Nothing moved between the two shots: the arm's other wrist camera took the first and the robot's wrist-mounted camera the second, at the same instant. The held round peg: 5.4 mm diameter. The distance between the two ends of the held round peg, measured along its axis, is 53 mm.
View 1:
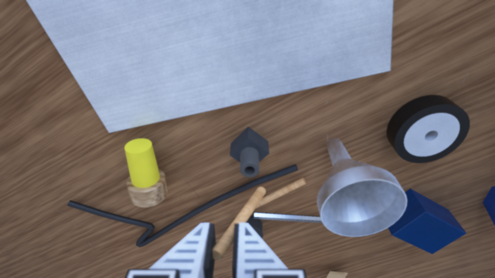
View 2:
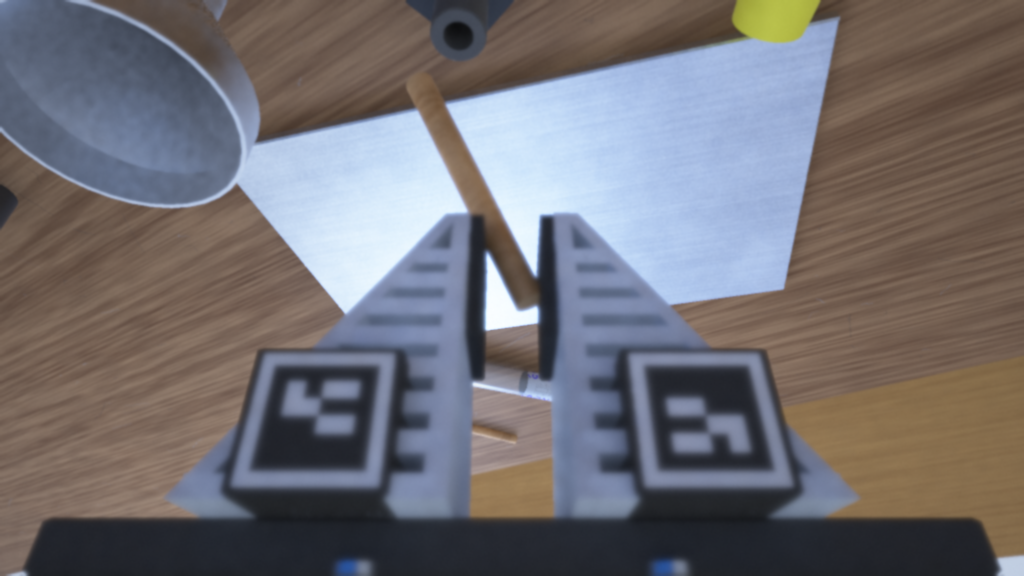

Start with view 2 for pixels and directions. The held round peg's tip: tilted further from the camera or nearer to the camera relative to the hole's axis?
nearer

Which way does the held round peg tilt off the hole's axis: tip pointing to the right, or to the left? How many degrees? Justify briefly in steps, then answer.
Tip at (419, 83)
50 mm back along its center line: (523, 288)
If it were straight, that would be at (387, 281)
The difference has a component of 139.1 px to the right
At about 6.41 px/mm, that's 139.1 / 6.41 = 21.7 mm
Its rear end leans asin(21.7 / 50) = 26° that way, so its tip points to the left
So: left, 26 degrees
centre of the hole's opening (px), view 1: (249, 170)
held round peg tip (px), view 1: (261, 190)
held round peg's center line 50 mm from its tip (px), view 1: (219, 250)
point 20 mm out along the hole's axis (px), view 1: (249, 193)
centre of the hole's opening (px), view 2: (458, 36)
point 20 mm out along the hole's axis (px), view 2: (452, 90)
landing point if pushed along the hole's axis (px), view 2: (427, 35)
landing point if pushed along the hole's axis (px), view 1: (260, 170)
